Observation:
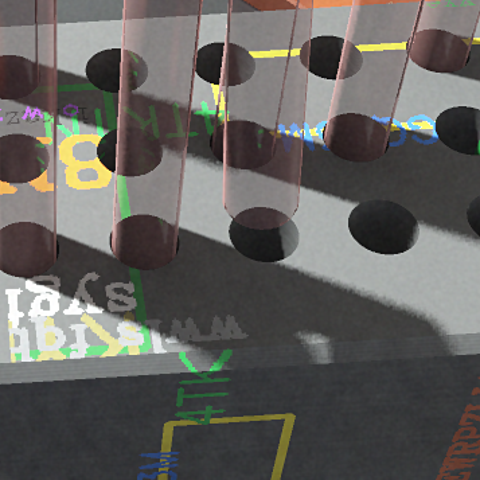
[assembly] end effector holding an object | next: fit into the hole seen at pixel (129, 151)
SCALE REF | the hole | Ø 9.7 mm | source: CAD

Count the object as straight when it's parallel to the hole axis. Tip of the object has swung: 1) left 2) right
2

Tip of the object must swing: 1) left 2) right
1

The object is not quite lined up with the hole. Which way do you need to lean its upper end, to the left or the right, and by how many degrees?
To the right, 4.4°

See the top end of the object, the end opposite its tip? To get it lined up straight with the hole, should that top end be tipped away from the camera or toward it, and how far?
Toward the camera, 8.0 degrees.

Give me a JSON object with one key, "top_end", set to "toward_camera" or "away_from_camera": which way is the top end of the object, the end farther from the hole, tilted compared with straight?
{"top_end": "away_from_camera"}

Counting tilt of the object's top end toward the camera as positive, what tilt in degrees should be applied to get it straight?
8.0°

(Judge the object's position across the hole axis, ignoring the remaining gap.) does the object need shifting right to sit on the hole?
no

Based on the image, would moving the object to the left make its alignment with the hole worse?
No

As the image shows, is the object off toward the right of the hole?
Yes

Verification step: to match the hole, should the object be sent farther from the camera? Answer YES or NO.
YES

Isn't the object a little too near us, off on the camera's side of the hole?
Yes

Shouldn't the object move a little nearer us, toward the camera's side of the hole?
No
